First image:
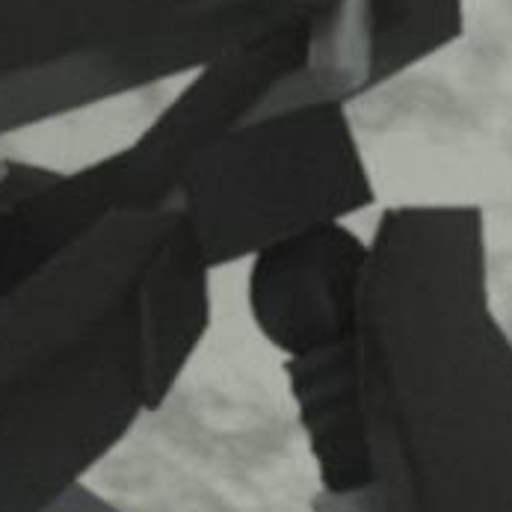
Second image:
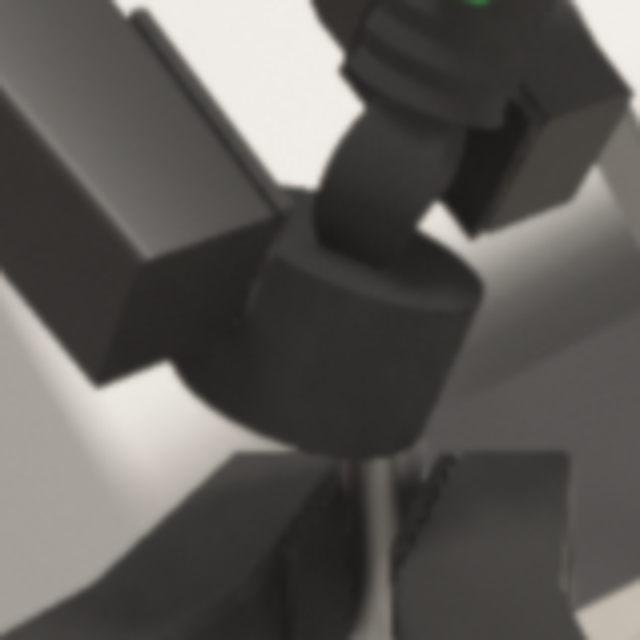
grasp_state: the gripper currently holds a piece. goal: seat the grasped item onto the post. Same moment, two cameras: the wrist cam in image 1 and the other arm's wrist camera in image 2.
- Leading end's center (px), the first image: (258, 132)
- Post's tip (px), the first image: (336, 88)
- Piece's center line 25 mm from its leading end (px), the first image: (346, 383)
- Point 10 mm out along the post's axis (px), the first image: (328, 190)
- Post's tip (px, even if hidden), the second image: (377, 388)
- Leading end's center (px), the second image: (296, 390)
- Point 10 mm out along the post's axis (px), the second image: (366, 252)
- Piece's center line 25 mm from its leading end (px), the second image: (452, 33)
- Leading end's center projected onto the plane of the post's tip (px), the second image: (300, 443)
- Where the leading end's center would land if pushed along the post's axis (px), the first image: (262, 96)

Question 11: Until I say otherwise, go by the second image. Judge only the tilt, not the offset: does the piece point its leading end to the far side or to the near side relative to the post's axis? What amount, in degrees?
Near side, 1°

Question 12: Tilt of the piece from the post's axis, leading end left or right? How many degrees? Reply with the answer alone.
Left, 26°

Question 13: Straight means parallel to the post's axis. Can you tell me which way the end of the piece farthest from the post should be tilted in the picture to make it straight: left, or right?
Left

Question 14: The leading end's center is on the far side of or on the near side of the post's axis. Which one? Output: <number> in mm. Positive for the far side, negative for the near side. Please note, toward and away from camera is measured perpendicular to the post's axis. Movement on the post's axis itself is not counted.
-6

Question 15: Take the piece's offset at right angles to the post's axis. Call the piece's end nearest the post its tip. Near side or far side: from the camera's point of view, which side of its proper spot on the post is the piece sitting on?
Near side
